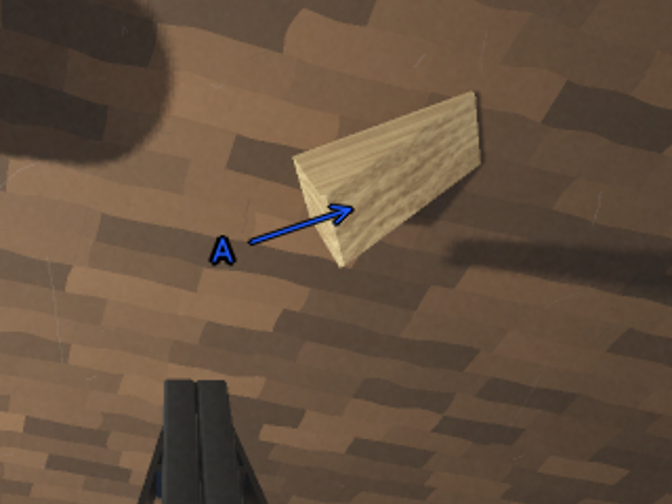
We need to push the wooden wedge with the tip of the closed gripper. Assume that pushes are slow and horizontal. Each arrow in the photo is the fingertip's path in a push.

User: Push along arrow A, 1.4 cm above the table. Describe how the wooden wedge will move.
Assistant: It slides, and turns counterclockwise by about 25° (seen from above).
